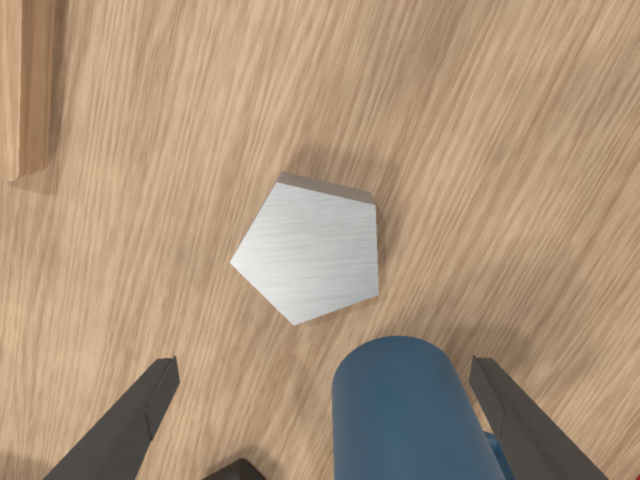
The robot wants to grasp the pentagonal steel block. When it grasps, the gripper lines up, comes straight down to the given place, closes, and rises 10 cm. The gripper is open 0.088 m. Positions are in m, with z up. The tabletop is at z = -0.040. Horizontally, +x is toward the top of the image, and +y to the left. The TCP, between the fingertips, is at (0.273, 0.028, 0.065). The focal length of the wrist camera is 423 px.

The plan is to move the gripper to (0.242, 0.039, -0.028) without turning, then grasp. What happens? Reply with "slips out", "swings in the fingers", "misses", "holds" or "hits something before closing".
slips out

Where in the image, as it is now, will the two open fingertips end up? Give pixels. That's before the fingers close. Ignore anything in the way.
(220, 306) and (385, 305)

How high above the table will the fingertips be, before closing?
0.012 m

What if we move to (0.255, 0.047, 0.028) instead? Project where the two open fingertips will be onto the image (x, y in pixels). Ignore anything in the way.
(167, 347) and (387, 347)

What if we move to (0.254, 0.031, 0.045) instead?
(194, 377) and (437, 377)

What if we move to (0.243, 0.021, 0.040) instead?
(228, 391) and (458, 391)

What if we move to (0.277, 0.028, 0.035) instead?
(203, 309) and (445, 309)

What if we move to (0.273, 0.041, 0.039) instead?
(166, 324) and (411, 324)

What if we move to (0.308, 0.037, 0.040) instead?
(164, 233) and (433, 232)

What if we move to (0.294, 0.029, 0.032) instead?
(198, 261) and (444, 260)
